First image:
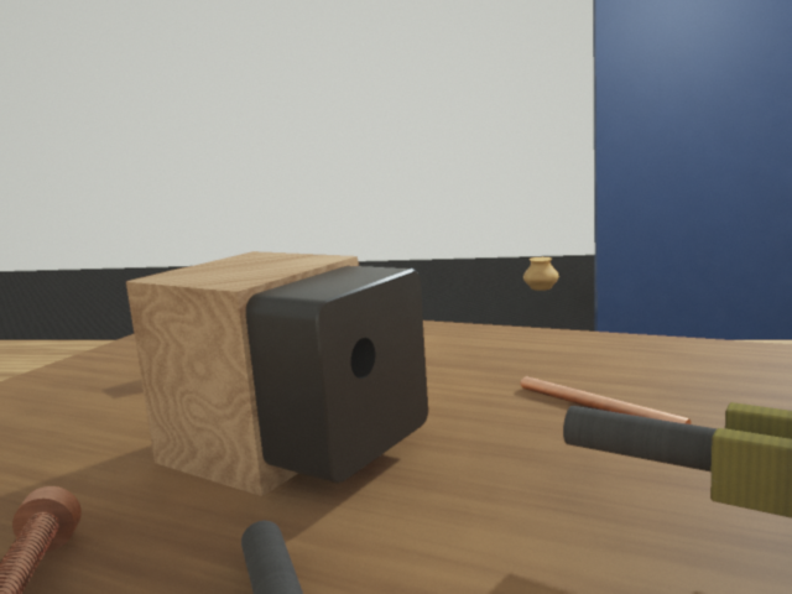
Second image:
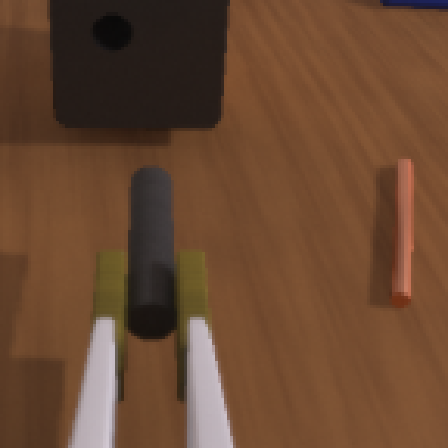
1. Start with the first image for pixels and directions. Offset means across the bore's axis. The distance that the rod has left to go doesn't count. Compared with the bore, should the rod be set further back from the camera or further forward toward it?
Further forward
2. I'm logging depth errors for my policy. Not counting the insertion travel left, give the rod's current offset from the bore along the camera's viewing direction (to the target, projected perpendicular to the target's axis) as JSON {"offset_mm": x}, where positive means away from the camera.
{"offset_mm": 16.2}
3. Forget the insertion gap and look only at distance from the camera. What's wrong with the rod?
Too far from the camera.
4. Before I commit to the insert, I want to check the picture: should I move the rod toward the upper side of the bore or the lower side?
Move it toward the upper side in the picture.
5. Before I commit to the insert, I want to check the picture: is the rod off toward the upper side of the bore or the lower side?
It's off toward the lower side in the picture.
